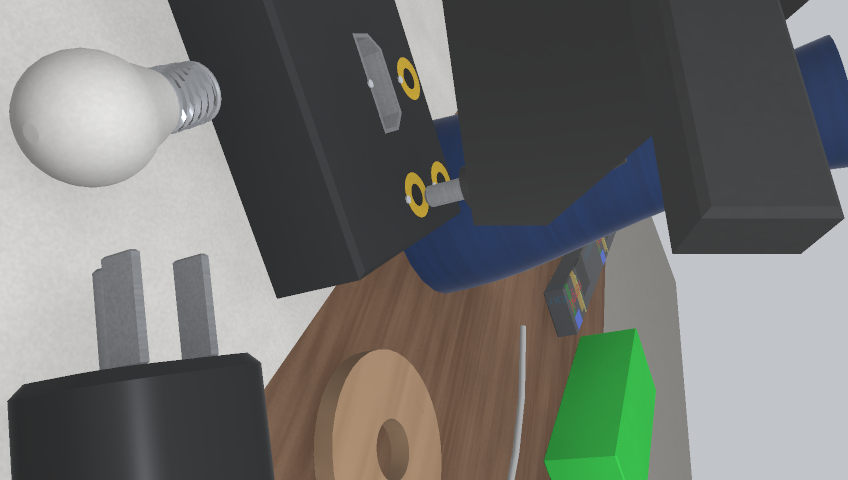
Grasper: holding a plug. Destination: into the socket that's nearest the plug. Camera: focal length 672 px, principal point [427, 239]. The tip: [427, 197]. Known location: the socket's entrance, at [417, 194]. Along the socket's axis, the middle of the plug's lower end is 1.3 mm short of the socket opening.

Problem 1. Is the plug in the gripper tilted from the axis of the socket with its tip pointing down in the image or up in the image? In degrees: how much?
1° up
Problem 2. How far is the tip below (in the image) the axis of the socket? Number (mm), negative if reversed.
1.3
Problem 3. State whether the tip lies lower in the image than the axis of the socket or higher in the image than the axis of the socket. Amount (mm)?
1.3 mm lower
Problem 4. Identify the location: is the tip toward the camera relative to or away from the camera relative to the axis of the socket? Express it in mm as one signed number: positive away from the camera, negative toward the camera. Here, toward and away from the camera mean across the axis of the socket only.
2.8
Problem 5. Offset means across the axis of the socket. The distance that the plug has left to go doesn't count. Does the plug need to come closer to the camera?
Yes.
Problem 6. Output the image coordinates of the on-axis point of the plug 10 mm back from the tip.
[463, 188]
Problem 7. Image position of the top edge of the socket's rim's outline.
[413, 183]
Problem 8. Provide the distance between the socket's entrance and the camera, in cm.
16.9 cm
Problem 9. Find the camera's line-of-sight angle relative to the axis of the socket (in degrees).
64
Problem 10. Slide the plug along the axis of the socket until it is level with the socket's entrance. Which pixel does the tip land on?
[423, 198]
